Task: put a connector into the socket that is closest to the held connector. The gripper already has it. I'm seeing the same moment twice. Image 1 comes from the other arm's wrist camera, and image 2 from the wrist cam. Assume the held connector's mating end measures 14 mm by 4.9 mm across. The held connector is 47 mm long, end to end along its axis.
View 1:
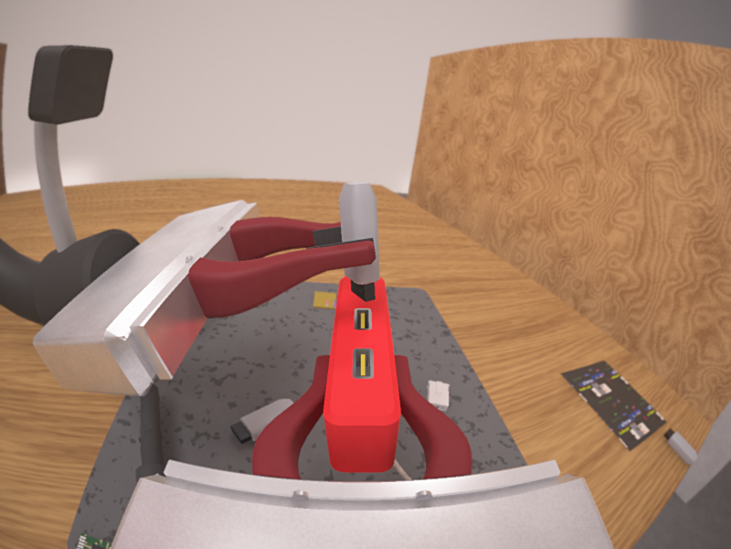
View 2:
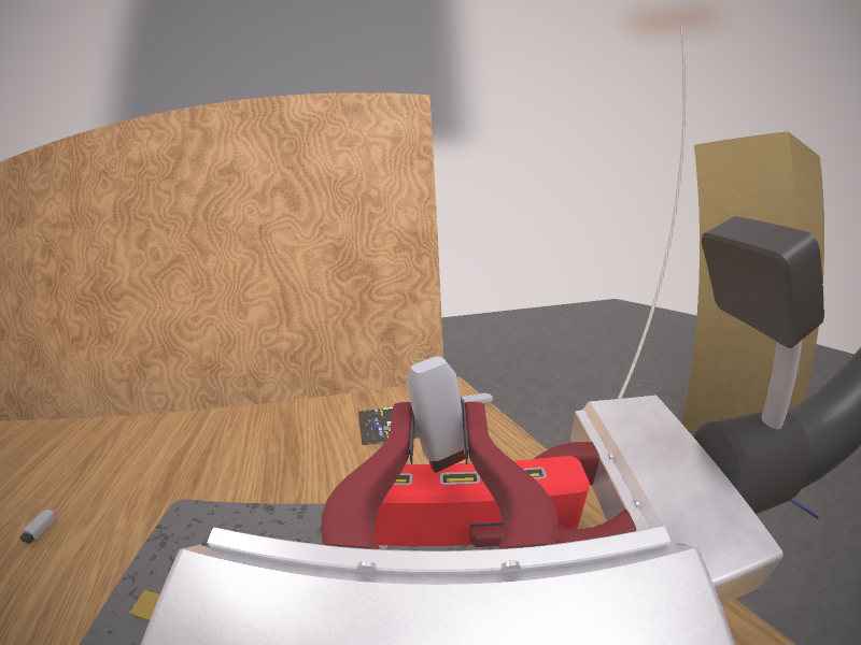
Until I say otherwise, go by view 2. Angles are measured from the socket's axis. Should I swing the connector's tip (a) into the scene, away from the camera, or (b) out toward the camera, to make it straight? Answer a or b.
b
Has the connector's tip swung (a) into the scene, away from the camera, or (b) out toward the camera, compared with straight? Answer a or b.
a
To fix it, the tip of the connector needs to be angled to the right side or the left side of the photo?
It needs to be angled to the left side.
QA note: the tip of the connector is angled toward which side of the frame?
Right
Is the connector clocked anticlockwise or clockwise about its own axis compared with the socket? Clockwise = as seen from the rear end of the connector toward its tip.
Anticlockwise
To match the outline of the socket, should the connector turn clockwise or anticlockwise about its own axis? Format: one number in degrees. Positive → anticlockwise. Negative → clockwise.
-27
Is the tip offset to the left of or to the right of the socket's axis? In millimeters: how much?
Left, 5 mm
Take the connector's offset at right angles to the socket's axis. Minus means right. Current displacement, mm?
5 mm
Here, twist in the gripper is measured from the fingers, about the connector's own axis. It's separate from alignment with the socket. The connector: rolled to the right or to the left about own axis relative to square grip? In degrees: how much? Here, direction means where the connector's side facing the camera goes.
Right, 27°
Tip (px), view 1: (362, 295)
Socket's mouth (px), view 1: (362, 318)
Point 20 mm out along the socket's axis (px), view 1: (362, 276)
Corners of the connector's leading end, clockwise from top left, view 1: (350, 291), (360, 289), (375, 299), (365, 302)
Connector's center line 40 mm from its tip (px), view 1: (357, 200)
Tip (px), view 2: (448, 463)
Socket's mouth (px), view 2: (460, 478)
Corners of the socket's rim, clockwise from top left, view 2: (442, 474), (476, 473), (477, 481), (442, 482)
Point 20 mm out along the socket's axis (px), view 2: (459, 440)
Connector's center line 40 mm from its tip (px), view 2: (431, 380)
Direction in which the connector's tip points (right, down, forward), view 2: [0.17, 0.91, 0.38]
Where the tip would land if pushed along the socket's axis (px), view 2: (448, 478)
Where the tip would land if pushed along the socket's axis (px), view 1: (362, 312)
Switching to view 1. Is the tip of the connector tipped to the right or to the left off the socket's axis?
Right
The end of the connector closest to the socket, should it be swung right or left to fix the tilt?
It should be swung left.
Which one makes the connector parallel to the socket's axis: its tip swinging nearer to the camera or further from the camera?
Further
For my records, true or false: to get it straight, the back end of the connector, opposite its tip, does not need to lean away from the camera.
True
